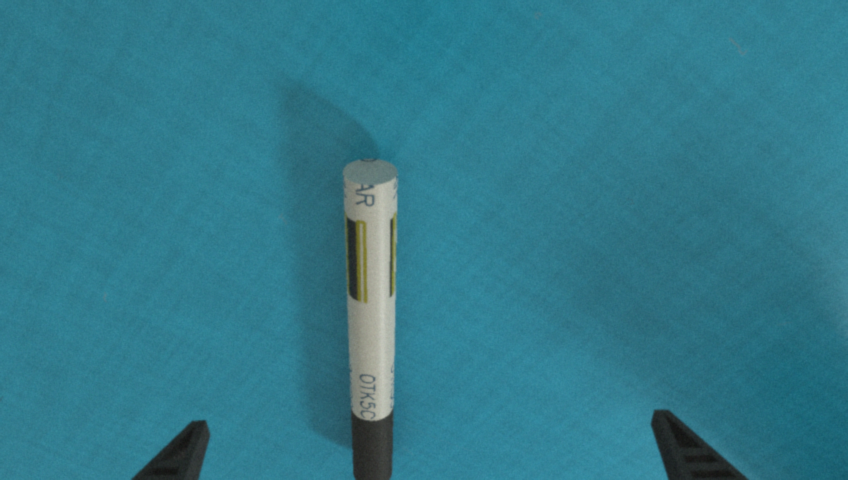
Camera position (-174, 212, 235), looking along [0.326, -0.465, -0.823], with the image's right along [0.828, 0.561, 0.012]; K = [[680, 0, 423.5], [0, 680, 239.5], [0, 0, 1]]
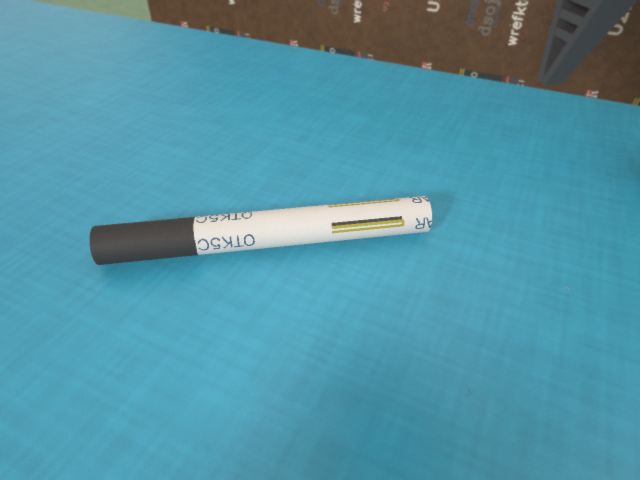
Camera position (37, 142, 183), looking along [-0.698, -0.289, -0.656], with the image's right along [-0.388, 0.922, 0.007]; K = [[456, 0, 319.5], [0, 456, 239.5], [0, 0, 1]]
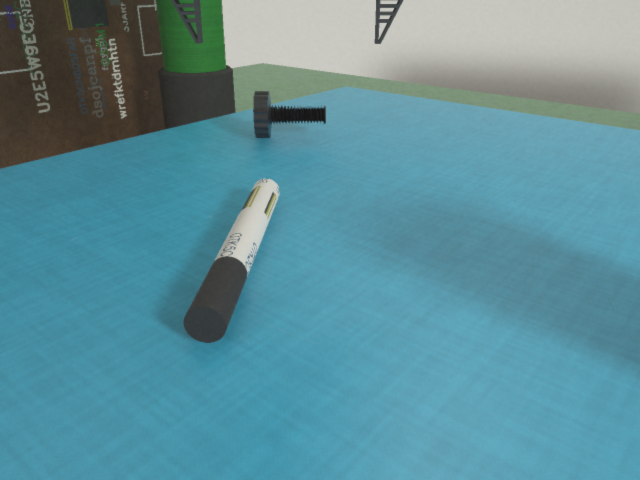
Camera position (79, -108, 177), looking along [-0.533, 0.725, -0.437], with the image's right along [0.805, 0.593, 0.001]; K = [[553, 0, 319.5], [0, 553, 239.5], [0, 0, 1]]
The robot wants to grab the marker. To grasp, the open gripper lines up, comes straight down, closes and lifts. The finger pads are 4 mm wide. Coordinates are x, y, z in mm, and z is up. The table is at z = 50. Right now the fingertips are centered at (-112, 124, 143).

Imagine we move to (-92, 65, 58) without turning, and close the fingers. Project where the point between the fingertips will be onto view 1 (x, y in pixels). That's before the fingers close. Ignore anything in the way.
(375, 345)

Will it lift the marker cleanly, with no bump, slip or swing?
Yes.
